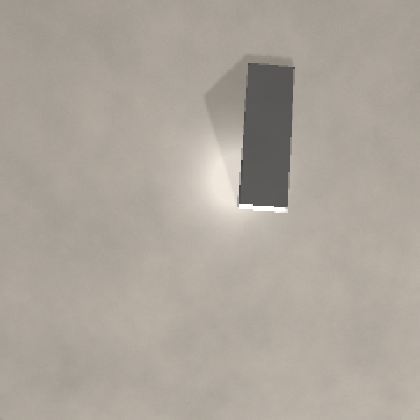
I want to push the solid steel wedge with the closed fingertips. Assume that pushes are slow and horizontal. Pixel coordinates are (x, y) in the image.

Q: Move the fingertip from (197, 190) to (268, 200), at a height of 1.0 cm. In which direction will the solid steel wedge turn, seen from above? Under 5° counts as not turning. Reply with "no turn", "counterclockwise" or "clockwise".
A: counterclockwise

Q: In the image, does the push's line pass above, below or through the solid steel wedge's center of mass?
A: Below it

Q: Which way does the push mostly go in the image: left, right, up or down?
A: right
